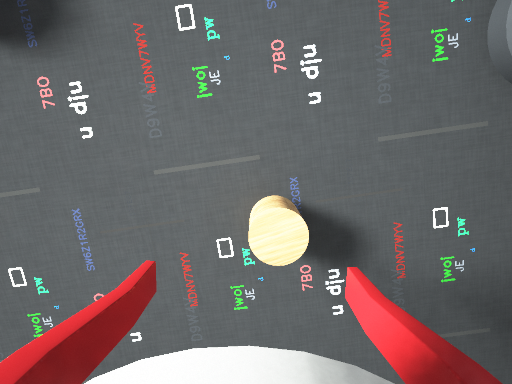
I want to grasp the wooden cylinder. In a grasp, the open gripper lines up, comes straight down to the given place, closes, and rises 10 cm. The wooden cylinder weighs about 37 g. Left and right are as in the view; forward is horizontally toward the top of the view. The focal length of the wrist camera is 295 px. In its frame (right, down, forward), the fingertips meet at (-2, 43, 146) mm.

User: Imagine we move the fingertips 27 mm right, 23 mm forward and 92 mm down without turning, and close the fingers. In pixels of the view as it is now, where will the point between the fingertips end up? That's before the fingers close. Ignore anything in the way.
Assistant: (287, 197)

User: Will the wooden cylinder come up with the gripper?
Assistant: No
